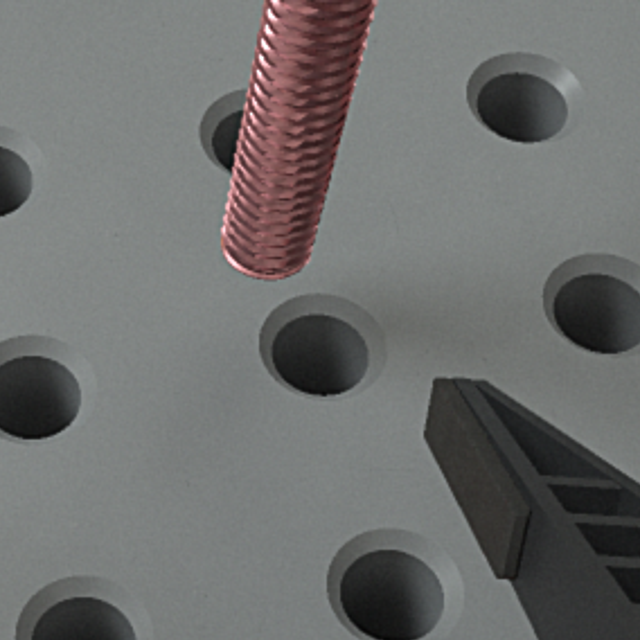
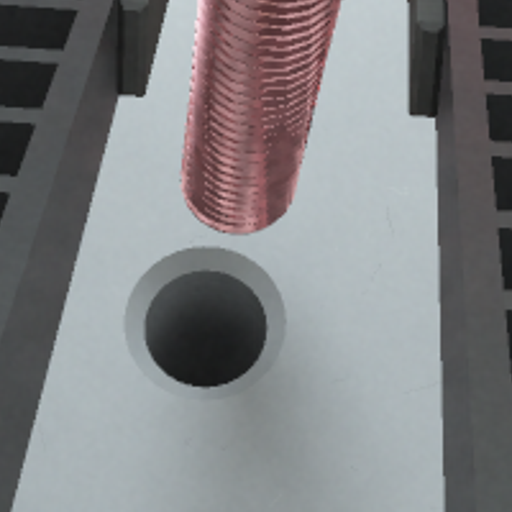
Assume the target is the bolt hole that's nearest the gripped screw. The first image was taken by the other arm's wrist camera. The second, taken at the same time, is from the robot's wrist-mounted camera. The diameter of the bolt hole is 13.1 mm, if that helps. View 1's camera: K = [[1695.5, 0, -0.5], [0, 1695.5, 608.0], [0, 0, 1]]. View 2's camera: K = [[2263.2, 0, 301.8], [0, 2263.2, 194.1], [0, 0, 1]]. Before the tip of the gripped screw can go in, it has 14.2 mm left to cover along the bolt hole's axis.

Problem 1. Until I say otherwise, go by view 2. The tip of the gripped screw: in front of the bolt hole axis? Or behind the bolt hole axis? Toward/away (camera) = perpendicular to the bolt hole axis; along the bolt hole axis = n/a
behind

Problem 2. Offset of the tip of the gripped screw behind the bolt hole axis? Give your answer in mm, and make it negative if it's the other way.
10.0

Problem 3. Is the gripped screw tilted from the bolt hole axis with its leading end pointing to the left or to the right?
left

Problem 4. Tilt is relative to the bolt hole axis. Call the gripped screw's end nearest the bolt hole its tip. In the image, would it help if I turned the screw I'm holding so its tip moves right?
Yes
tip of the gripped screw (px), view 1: (265,246)
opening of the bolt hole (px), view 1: (322,346)
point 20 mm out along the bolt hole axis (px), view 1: (350,254)
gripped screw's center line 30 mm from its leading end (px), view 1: (305,65)
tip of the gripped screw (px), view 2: (237,182)
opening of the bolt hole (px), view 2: (205,322)
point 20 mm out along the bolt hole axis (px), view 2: (200,257)
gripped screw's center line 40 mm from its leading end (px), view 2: (268,7)
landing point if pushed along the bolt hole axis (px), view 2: (239,231)
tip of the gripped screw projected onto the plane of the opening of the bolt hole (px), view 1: (250,312)

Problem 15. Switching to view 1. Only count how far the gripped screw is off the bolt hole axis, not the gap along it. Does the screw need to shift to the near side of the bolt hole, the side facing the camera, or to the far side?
near

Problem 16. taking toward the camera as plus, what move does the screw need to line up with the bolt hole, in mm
+2.7 mm
